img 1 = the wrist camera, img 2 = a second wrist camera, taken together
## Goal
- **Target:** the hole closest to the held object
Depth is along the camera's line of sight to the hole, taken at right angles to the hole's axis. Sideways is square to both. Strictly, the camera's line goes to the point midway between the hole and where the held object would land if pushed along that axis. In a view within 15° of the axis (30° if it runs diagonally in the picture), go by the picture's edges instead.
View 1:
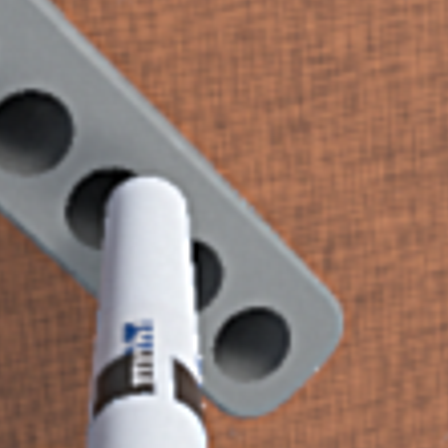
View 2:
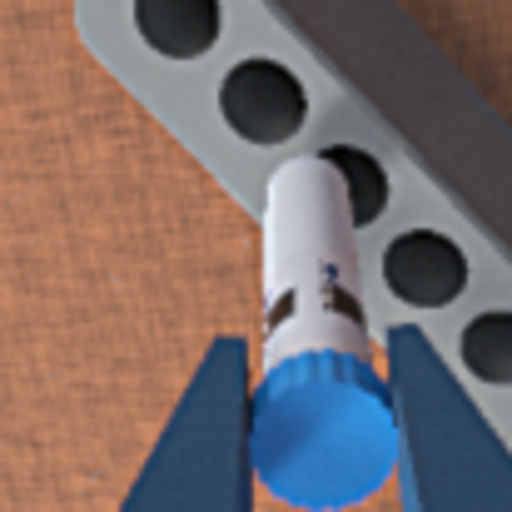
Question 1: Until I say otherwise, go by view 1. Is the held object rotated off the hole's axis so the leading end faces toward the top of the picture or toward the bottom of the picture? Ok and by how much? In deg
Up, 2 deg
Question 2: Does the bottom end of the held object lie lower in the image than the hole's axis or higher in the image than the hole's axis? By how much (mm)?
Higher, 0.1 mm
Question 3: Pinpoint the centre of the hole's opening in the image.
(108, 208)
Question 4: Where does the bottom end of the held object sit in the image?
(146, 212)
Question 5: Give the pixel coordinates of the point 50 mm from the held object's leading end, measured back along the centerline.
(146, 362)
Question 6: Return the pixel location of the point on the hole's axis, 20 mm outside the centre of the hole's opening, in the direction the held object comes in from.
(134, 253)
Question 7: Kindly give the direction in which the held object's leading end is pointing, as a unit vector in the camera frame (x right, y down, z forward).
[0.00, -0.25, 0.97]
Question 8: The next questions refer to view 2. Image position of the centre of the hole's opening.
(345, 187)
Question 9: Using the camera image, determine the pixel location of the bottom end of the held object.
(307, 193)
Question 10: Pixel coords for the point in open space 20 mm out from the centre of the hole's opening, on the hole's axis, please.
(321, 229)
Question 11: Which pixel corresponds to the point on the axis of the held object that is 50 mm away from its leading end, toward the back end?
(314, 304)
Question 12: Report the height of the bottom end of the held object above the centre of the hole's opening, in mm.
3.5 mm
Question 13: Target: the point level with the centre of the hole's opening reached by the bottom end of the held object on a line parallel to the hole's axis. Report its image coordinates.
(312, 186)
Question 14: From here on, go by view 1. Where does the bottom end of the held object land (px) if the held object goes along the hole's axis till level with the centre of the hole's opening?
(141, 205)
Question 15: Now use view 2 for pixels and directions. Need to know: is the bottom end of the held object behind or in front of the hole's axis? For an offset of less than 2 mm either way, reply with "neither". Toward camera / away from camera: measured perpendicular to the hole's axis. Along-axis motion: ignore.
Behind
